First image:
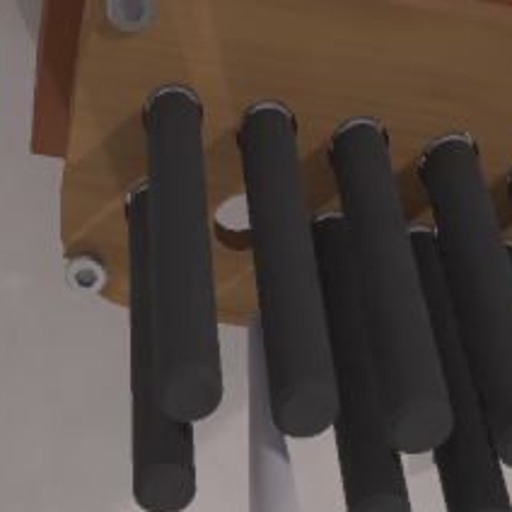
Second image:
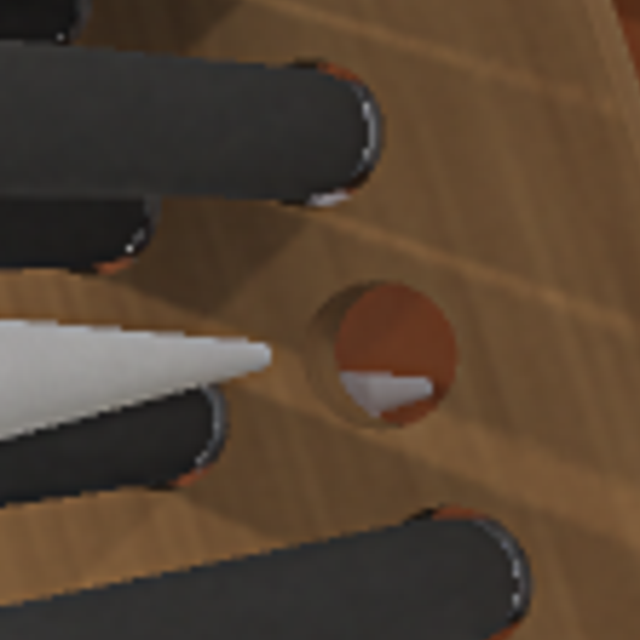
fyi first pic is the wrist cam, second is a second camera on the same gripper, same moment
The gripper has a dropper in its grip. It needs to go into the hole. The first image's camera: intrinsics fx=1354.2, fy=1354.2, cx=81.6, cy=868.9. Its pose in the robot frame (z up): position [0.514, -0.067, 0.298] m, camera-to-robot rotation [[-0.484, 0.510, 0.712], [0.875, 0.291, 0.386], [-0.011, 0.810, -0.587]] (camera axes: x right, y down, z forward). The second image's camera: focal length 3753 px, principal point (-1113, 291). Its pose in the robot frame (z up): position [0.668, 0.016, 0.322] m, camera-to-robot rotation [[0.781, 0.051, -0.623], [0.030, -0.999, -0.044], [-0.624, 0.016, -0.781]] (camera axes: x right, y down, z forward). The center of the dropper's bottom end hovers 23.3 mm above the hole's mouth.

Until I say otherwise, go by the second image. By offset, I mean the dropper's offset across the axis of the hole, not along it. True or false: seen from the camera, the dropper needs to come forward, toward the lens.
False
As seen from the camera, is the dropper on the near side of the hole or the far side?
near
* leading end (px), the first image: (252, 315)
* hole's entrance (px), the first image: (242, 223)
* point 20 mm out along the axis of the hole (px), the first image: (250, 296)
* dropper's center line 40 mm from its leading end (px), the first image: (272, 495)
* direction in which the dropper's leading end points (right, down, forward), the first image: [0.01, -0.81, 0.59]
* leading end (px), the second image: (257, 356)
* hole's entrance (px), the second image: (379, 355)
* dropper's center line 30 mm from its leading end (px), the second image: (44, 374)
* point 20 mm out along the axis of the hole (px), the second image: (264, 365)
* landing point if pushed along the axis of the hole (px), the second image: (392, 344)
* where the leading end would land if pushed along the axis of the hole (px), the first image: (243, 229)
